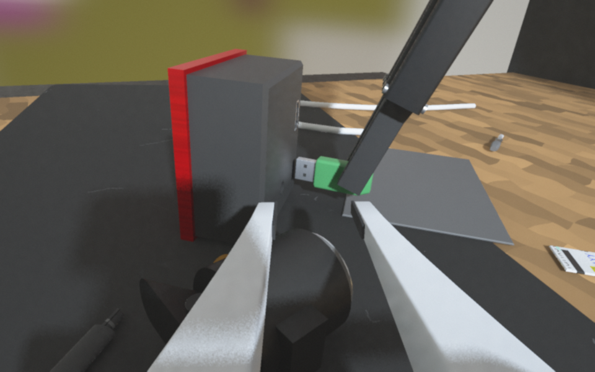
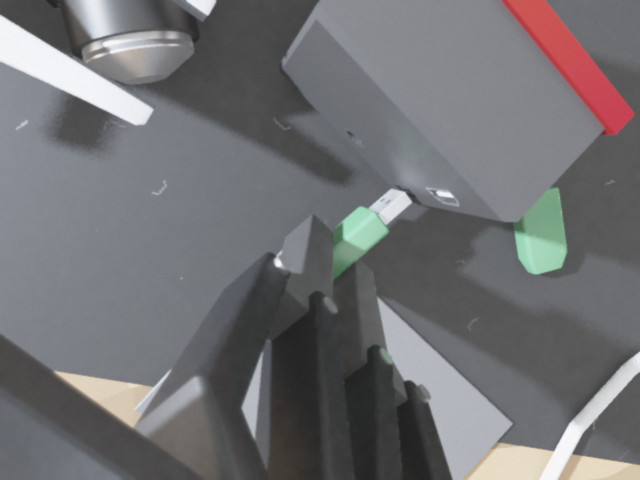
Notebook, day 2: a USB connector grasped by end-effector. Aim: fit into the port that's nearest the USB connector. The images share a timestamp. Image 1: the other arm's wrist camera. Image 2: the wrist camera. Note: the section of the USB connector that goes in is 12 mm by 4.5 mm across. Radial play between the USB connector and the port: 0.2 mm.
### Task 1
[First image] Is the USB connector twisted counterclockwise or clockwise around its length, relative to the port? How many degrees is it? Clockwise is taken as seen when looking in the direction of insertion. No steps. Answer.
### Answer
4° clockwise
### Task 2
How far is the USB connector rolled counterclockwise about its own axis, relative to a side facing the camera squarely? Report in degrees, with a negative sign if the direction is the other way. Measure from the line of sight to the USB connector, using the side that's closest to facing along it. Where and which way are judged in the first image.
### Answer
21
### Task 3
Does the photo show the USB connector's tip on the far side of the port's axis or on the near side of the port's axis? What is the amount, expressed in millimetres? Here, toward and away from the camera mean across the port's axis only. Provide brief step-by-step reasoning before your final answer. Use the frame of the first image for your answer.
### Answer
The first image: tip at [296, 167], port at [292, 169]
The second image: tip at [401, 195], port at [405, 190]
Let g be the gap along the axis, d the offset away from the first image's camera, and s the offset downward in the first image
s ≈ -1.5 mm
In the first image it looks 2.0 mm out along the axis: 0.98 g + 0.18 d = 2.0
In the second image it looks 0.1 mm across the axis (right is positive): 0.76 d - 0.65 s = 0.1
Solving: g = 2.3 mm, d = -1.2 mm
Final answer: 1.2 mm to the near side
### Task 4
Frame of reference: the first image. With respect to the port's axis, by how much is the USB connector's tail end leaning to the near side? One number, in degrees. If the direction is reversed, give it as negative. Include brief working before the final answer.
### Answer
If it were straight, the USB connector would be seen about 80° from end-on
It's seen about 74° from end-on
Its tail end leans 80 - 74 = 6° to the near side, so its tip points to the far side
Final answer: 6
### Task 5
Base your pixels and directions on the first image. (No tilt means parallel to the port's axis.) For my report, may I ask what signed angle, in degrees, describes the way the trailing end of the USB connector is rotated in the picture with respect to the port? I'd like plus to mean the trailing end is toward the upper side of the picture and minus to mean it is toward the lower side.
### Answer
-2°
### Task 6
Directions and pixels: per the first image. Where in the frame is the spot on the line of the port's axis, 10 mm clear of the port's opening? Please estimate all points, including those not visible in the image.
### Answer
[309, 172]
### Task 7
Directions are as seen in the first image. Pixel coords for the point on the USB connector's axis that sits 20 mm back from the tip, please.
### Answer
[330, 174]
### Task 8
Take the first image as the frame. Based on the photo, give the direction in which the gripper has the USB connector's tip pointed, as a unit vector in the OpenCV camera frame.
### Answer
[-0.94, -0.19, 0.27]
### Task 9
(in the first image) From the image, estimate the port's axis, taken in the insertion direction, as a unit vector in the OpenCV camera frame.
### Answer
[-0.97, -0.16, 0.16]
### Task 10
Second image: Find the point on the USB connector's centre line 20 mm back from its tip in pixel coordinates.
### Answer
[356, 233]
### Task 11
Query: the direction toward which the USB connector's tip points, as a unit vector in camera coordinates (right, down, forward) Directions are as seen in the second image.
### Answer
[0.76, -0.65, 0.07]
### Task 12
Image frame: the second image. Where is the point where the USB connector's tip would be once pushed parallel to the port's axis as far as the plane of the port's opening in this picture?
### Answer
[406, 190]
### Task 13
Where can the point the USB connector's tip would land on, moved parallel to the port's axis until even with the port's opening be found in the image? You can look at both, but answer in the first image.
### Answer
[292, 167]
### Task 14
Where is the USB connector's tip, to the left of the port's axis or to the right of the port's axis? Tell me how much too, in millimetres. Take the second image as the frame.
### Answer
0.1 mm right
